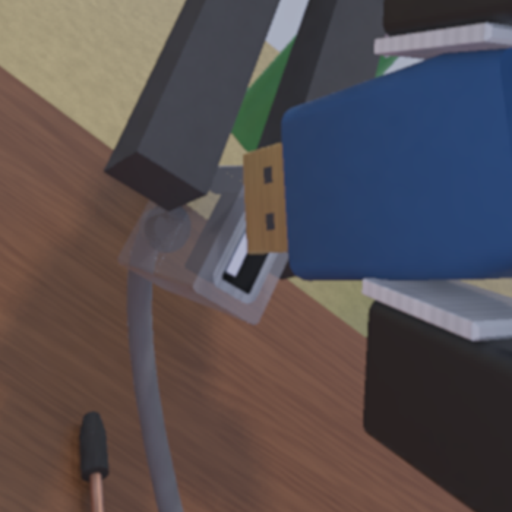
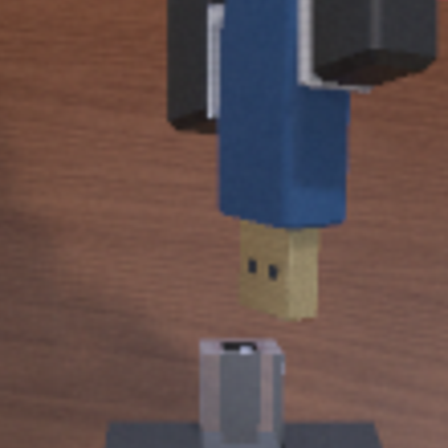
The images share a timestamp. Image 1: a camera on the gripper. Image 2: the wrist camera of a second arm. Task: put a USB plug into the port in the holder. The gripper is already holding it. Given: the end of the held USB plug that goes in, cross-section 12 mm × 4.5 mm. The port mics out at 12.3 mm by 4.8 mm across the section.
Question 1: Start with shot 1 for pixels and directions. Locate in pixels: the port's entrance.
(255, 243)
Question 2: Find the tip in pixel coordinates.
(259, 203)
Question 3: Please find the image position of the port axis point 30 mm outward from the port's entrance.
(409, 271)
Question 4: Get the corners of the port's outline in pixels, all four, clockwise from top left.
(262, 192), (289, 210), (249, 295), (219, 278)
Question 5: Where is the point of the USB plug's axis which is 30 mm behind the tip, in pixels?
(441, 170)
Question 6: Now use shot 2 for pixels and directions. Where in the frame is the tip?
(276, 311)
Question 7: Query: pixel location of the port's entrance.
(239, 347)
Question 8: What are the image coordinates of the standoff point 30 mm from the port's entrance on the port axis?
(241, 118)
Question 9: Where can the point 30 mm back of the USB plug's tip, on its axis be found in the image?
(282, 73)
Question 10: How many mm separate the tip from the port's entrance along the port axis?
5.1 mm
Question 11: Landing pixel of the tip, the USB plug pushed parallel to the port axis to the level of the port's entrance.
(275, 350)
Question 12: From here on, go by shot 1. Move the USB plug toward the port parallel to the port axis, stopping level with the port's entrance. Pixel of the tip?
(240, 201)
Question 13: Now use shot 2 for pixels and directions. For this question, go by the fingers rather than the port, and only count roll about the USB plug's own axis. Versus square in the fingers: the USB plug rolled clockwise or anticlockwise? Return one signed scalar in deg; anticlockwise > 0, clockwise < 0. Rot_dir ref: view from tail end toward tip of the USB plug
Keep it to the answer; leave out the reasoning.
-1
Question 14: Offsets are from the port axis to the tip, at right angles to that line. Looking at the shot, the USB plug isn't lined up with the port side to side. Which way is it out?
Right
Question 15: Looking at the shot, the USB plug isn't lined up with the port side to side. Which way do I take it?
Left
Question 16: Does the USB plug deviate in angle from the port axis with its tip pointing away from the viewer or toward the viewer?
away
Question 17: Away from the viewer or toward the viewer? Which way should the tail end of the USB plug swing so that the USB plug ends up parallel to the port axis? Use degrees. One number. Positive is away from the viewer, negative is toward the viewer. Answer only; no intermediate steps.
+8
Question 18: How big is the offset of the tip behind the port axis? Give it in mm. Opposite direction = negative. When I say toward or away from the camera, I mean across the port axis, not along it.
-3.2
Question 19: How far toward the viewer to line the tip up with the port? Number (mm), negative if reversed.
-3.2
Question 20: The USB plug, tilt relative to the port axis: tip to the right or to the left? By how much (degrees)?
left, 1°
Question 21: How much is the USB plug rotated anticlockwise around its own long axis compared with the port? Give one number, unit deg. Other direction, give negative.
+28
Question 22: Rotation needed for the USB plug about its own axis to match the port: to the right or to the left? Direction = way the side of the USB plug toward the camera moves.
left
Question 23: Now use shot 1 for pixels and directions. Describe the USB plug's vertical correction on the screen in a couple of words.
Move it down
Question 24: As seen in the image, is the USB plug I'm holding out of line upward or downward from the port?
upward
